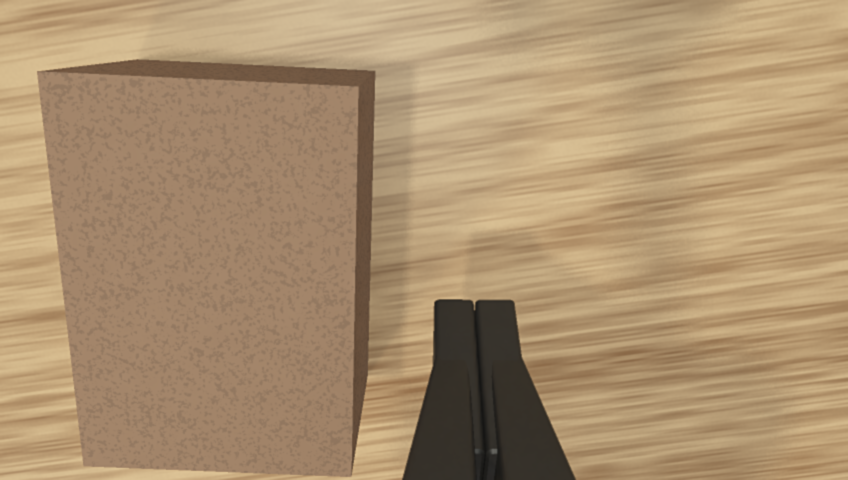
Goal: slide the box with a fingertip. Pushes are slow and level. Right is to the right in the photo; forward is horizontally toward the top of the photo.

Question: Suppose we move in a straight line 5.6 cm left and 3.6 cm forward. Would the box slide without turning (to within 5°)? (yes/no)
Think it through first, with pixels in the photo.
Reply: The push goes from (472, 331) to (179, 158).
In the photo, it goes mostly left.
The center of mass is at (238, 256). Projected to the push's height, it's at (214, 285).
The push's line passes above the center of mass.
Pushing left, above the center of mass, turns it counterclockwise.
Answer: no

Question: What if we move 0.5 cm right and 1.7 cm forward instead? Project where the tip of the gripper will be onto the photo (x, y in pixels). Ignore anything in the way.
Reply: (501, 253)
